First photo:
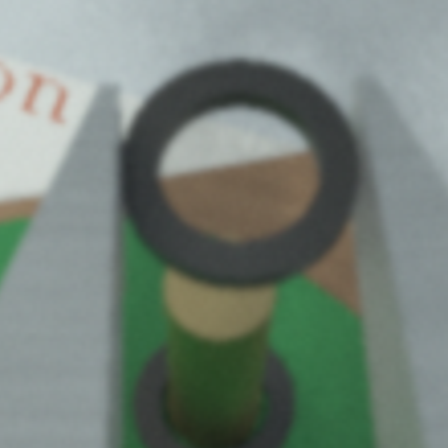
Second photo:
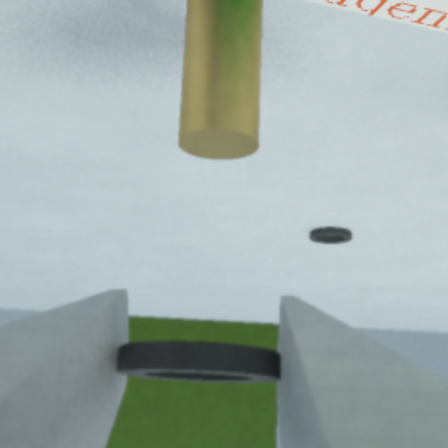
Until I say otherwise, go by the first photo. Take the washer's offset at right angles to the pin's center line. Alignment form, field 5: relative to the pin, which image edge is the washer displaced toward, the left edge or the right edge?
Right edge
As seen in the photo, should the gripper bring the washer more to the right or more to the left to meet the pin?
It should bring it more to the left.
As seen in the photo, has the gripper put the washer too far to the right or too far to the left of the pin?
It has put it too far to the right.
